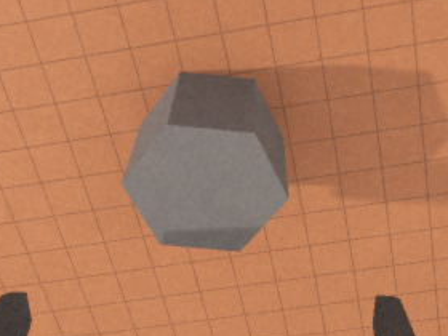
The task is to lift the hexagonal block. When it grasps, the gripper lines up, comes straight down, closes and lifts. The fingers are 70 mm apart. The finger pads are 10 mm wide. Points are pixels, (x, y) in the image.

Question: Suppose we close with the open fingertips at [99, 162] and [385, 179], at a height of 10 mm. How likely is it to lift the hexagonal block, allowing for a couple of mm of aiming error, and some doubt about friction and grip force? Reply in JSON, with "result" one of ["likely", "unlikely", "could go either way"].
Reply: {"result": "could go either way"}
